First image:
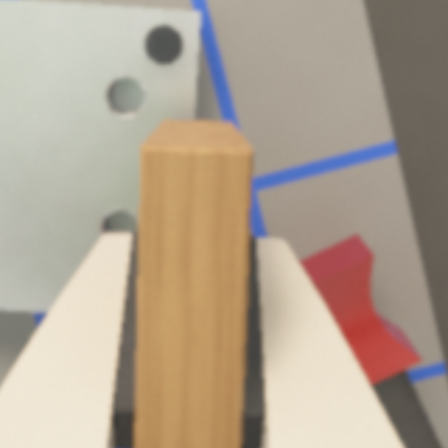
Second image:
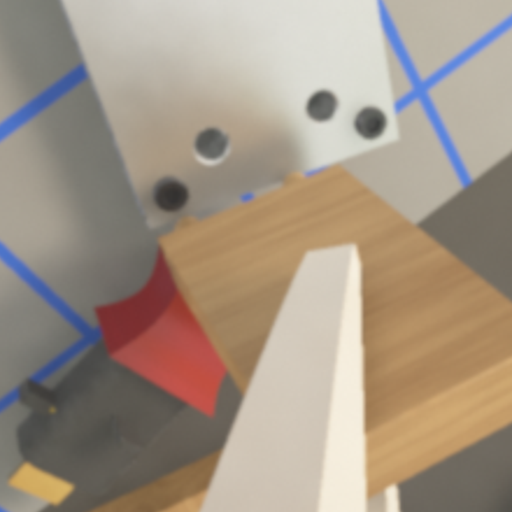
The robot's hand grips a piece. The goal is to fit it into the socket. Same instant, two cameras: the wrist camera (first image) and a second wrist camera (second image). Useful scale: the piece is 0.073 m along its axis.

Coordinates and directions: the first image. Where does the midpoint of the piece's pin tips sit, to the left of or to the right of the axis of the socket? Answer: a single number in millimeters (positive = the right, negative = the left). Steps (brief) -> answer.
Tip at [194, 224], socket at [123, 163]
Gap along the axis ≈ 1.4 mm
Pushed straight in, it lands at [194, 222]
Its miss has a component of 70.9 px to the right
Scale that way ≈ 6.04 px/mm
Offset = 70.9 / 6.04 = 11.7 mm
Final answer: 11.7

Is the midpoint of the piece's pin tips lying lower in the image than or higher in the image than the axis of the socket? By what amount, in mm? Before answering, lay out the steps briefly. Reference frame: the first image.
Tip at [194, 224], socket at [123, 163]
Gap along the axis ≈ 1.4 mm
Pushed straight in, it lands at [194, 222]
Its miss has a component of 59.4 px toward the bottom of the picture
Scale that way ≈ 6.0 px/mm
Offset = 59.4 / 6.0 = 9.9 mm
Final answer: 9.9 mm lower

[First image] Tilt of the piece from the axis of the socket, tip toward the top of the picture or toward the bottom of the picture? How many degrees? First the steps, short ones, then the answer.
Tip at [194, 224]
50 mm back along its center line: [192, 284]
If it were straight, that would be at [190, 299]
The difference has a component of 14.8 px toward the top of the picture
At about 8.33 px/mm, that's 14.8 / 8.33 = 1.8 mm
Its tail end leans asin(1.8 / 50) = 2° that way, so its tip points toward the bottom of the picture
Final answer: 2 deg down

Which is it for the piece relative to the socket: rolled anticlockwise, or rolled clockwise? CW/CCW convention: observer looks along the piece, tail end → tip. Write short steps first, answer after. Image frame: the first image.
Across its tip, its midline runs from [179, 223] to [209, 224]
Matched to the socket, that would run from [179, 223] to [209, 225]
So it's rolled about 2° anticlockwise
Final answer: anticlockwise

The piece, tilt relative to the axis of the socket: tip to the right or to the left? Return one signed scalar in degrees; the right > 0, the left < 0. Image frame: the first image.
0
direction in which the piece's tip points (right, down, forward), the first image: [-0.02, -0.20, 0.98]
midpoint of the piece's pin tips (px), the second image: [241, 205]
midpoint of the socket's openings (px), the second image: [268, 126]
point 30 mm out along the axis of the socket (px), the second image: [330, 186]
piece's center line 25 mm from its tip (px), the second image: [291, 262]
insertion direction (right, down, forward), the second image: [-0.42, -0.49, 0.76]
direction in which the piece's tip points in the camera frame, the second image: [-0.45, -0.48, 0.75]
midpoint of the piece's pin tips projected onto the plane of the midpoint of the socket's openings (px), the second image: [239, 202]
